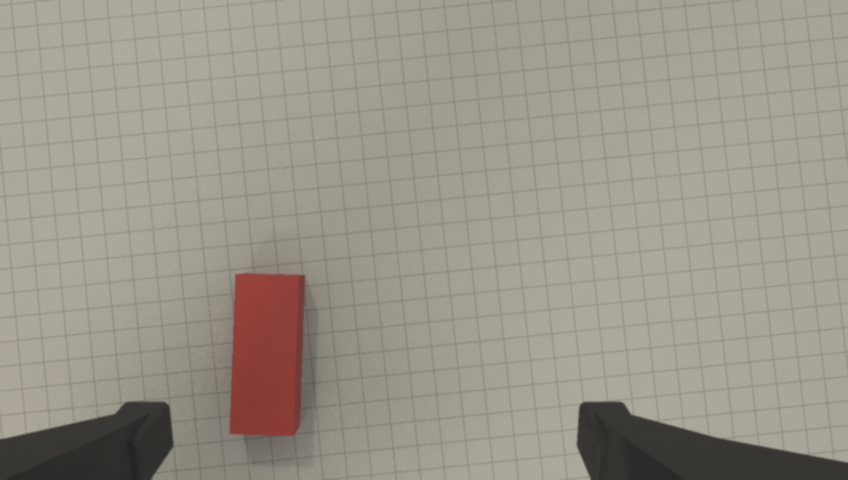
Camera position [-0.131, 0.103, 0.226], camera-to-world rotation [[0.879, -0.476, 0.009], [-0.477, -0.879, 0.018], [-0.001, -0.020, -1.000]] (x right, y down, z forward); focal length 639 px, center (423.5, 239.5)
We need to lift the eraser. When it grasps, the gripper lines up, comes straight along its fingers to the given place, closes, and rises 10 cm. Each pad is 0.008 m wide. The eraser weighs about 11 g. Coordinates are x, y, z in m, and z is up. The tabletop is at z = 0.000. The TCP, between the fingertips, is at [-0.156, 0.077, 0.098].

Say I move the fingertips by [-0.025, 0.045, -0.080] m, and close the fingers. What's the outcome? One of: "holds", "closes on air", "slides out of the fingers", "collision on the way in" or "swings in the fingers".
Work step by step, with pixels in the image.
Open fingertips: [135, 275] and [384, 274]
Their height above the table: 0.018 m
Way in: clear.
Between the pads: nothing. They close 0.005 m short of it.
Answer: closes on air
